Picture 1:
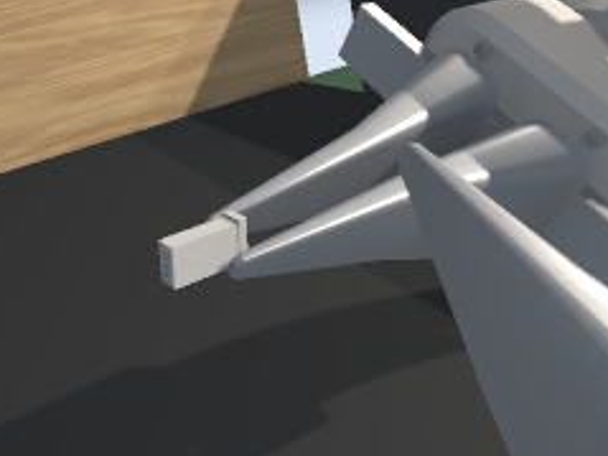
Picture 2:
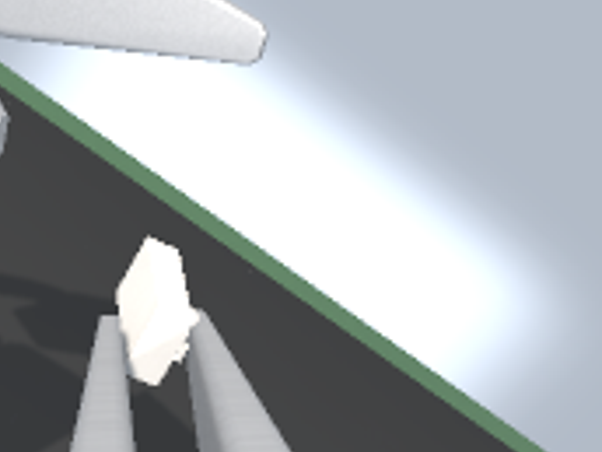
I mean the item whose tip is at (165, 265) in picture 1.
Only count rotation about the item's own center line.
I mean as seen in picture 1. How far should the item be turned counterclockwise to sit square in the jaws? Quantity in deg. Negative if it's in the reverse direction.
-27.6
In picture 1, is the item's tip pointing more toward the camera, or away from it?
toward
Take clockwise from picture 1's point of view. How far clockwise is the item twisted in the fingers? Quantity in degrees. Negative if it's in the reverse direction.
-27.6
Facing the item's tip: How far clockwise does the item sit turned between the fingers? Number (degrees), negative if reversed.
-27.6
